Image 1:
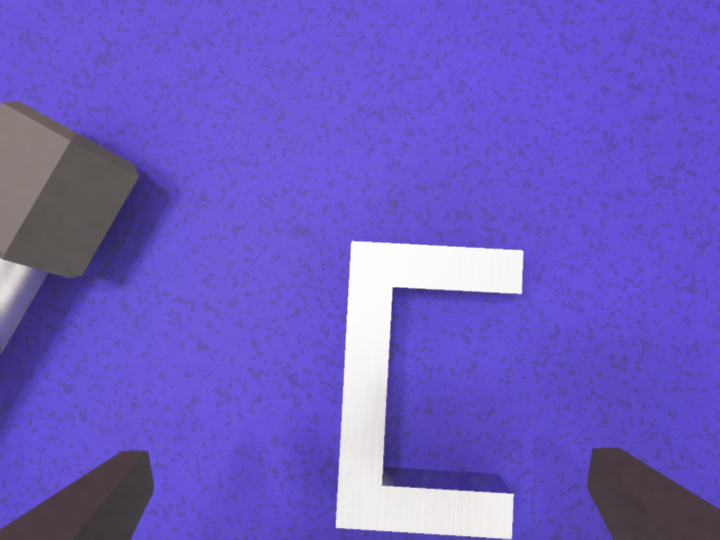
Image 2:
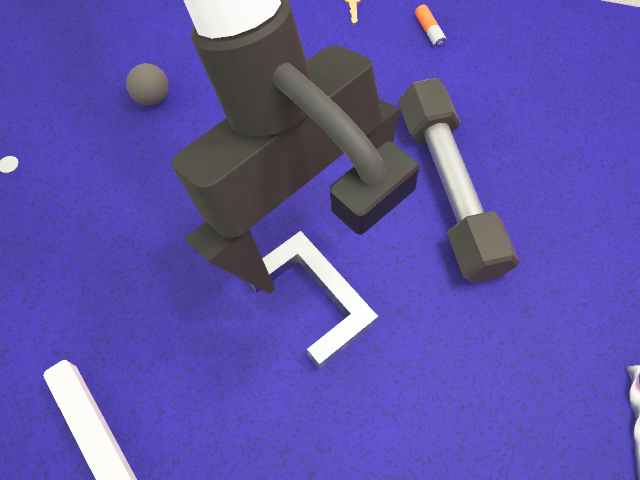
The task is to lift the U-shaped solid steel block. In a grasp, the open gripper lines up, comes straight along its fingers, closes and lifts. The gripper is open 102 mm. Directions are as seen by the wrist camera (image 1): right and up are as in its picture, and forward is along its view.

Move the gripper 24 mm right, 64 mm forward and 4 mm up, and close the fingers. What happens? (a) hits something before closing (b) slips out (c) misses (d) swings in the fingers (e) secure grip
e

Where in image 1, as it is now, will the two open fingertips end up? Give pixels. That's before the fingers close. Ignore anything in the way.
(292, 385) and (570, 382)

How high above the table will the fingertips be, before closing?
10 mm
